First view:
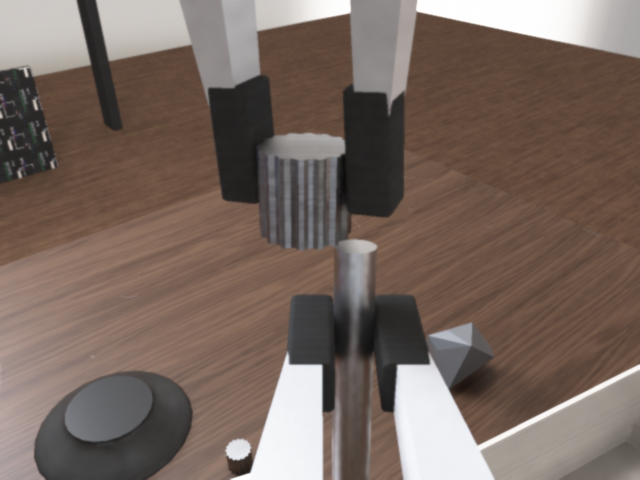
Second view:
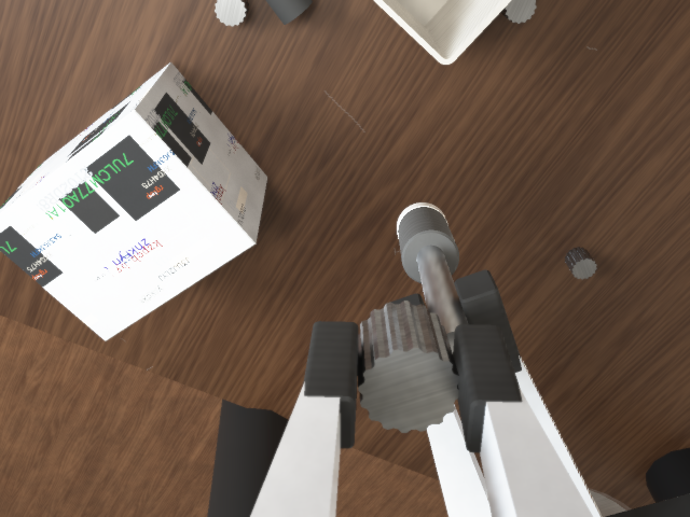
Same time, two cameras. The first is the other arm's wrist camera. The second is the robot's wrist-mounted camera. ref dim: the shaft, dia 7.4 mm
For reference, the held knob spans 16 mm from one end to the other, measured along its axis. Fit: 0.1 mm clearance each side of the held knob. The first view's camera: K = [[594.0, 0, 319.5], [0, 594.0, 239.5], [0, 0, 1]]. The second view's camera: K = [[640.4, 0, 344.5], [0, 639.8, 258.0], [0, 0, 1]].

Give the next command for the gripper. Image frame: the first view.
Tilt the held knob's tail end 6.9 deg away from the camera, pivoting on its leading end. Move the held knob 9 mm right and 6 mm toward the camera. Then guide it straight on.
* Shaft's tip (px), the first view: (355, 246)
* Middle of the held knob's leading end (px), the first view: (305, 230)
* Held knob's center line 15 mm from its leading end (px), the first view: (305, 149)
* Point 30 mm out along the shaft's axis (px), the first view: (359, 64)
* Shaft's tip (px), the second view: (456, 349)
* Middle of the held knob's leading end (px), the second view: (401, 340)
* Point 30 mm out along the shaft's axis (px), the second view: (482, 443)
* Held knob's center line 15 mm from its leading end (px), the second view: (409, 389)
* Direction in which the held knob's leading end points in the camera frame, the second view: [-0.01, -0.40, 0.91]
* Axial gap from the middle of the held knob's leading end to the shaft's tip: 1 mm
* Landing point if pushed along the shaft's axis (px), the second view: (400, 338)
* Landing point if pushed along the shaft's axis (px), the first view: (305, 236)
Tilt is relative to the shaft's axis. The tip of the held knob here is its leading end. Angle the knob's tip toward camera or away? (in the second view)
away
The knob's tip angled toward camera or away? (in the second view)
toward
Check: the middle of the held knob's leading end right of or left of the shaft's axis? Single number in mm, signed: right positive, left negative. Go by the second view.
-10
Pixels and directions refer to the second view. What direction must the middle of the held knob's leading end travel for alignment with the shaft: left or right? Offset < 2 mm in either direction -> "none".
Right
